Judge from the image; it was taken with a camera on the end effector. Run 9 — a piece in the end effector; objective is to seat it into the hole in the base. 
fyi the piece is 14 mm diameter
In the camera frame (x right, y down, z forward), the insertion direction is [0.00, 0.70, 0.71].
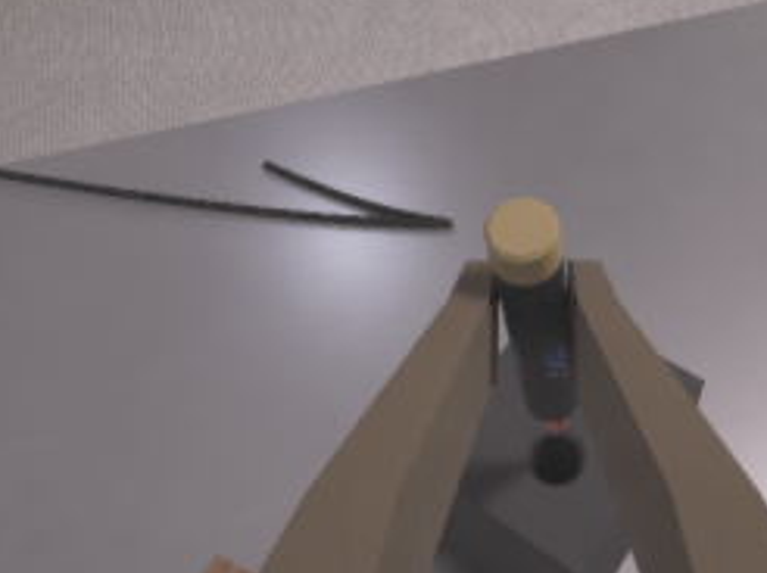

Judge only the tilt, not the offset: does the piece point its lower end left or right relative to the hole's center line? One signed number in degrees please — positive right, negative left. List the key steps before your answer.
Lower end at (559, 435)
50 mm back along its center line: (544, 357)
If it were straight, that would be at (563, 334)
The difference has a component of 17.6 px left
At about 4.31 px/mm, that's 17.6 / 4.31 = 4.1 mm
Its top leans asin(4.1 / 50) = 5° that way, so its lower end points right
=> +5
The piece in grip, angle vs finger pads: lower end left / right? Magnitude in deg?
5° right
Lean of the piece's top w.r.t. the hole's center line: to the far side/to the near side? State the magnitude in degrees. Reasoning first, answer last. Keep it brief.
Lower end at (559, 435)
50 mm back along its center line: (544, 357)
If it were straight, that would be at (563, 334)
The difference has a component of 22.1 px to the near side
At about 3.75 px/mm, that's 22.1 / 3.75 = 5.9 mm
Its top leans asin(5.9 / 50) = 7° that way, so its lower end points to the far side
=> 7° to the near side
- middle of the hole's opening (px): (555, 457)
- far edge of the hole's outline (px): (556, 432)
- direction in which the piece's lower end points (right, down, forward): [0.09, 0.62, 0.78]
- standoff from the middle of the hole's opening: 12.5 mm
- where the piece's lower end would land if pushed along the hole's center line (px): (558, 456)
